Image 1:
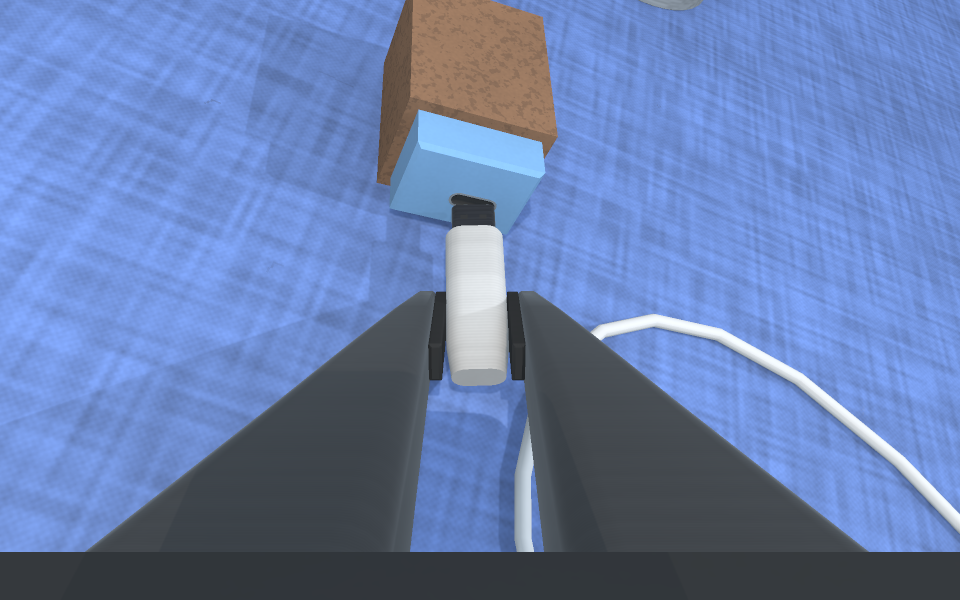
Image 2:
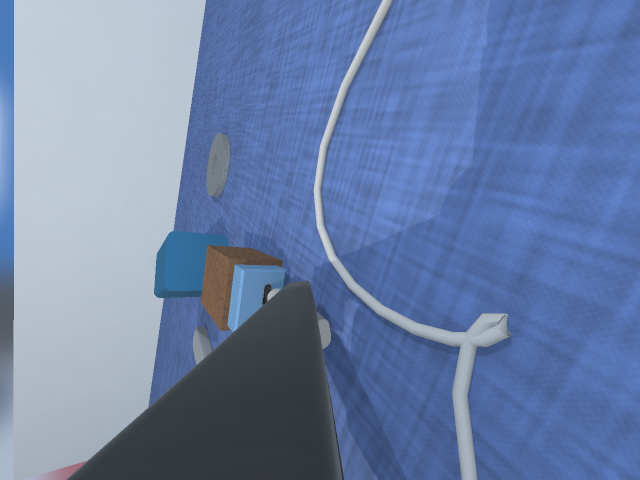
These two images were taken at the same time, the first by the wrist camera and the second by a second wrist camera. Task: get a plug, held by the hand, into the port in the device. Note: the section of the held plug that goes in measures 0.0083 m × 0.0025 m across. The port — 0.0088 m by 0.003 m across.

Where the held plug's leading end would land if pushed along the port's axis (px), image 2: (267, 295)
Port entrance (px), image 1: (472, 203)
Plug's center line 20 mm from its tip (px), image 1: (475, 291)
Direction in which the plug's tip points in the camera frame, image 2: [-0.56, -0.13, 0.82]
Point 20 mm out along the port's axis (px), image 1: (475, 286)
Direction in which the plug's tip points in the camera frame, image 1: [-0.03, -0.81, 0.58]
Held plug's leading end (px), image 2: (268, 296)
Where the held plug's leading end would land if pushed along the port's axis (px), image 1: (472, 203)
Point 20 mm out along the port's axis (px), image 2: (290, 312)
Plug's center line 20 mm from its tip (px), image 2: (292, 313)
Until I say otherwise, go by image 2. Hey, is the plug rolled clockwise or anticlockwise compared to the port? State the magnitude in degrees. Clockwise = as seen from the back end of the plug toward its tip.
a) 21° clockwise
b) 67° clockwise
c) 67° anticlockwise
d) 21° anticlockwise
d
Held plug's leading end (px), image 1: (473, 208)
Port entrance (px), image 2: (267, 295)
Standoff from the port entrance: 1.3 mm
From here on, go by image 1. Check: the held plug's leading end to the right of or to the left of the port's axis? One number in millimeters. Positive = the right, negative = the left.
0.0
